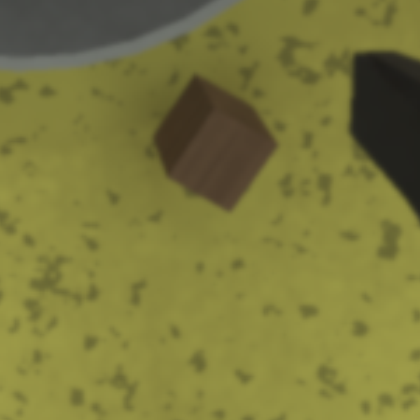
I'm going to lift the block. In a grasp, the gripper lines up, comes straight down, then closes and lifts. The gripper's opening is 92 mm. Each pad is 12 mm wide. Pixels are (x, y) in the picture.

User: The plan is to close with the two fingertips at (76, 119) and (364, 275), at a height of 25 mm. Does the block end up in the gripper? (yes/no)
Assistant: no
